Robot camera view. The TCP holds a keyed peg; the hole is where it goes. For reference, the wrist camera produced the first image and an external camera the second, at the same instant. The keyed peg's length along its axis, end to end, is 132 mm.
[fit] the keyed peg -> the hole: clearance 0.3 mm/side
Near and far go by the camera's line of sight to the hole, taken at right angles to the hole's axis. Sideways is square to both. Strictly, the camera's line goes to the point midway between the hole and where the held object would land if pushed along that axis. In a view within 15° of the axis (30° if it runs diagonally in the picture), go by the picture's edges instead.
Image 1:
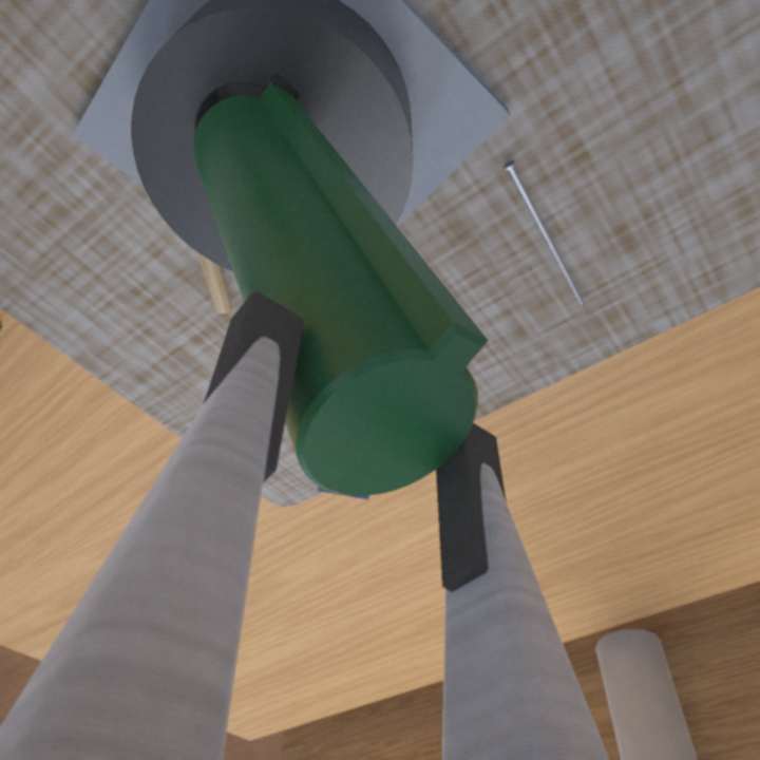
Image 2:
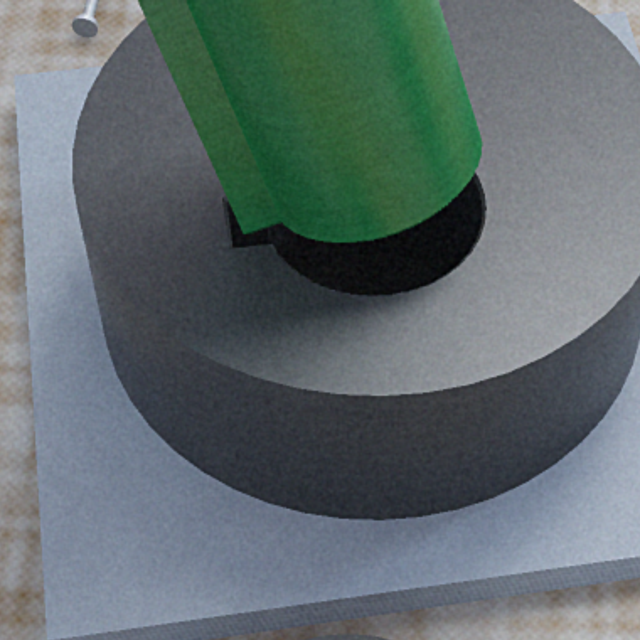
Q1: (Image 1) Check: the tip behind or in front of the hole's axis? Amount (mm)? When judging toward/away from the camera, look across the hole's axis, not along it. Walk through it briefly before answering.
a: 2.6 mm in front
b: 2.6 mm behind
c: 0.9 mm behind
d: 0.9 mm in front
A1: Image 1: tip at [245, 148], hole at [247, 137]
Image 2: tip at [378, 174], hole at [373, 205]
Let g be the gap along the axis, d the offset away from image 1's camera, and s the offset to the right in image 1
s ≈ 0.7 mm
In image 1 it looks 3.3 mm out along the axis: 0.42 g + 0.91 d = 3.3
In image 2 it looks 4.5 mm out along the axis: 0.64 g + 0.27 d + 0.72 s = 4.5
Solving: g = 5.9 mm, d = 0.9 mm
So: c

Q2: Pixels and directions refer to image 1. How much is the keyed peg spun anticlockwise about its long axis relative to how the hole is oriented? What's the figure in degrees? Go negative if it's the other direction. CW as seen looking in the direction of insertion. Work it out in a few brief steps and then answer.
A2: Across its tip, its midline runs from [218, 195] to [274, 99]
Matched to the hole, that would run from [215, 193] to [277, 101]
So it's rolled about 4° anticlockwise
So: 4

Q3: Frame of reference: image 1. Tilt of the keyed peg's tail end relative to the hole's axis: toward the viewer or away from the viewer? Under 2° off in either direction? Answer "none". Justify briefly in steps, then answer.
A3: Tip at [245, 148]
50 mm back along its center line: [281, 217]
If it were straight, that would be at [210, 228]
The difference has a component of 34.7 px toward the viewer
At about 3.4 px/mm, that's 34.7 / 3.4 = 10.2 mm
Its tail end leans asin(10.2 / 50) = 12° that way, so its tip points away from the viewer
So: Toward

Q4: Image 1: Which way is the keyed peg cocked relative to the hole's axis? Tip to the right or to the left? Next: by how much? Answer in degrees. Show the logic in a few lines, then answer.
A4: Tip at [245, 148]
50 mm back along its center line: [281, 217]
If it were straight, that would be at [210, 228]
The difference has a component of 59.7 px to the right
At about 4.09 px/mm, that's 59.7 / 4.09 = 14.6 mm
Its tail end leans asin(14.6 / 50) = 17° that way, so its tip points to the left
So: Left, 17°
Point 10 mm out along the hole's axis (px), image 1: [242, 150]
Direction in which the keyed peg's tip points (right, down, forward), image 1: [-0.33, -0.61, 0.72]
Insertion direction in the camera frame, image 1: [0.02, -0.67, 0.74]
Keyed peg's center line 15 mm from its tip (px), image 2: [347, 91]
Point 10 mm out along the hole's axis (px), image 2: [373, 160]
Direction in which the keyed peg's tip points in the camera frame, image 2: [0.27, 0.68, 0.68]
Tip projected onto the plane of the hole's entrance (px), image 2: [377, 200]
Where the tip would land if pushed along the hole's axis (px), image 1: [248, 141]

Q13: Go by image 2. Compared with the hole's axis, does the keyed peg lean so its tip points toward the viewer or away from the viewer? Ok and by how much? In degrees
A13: Toward, 12°
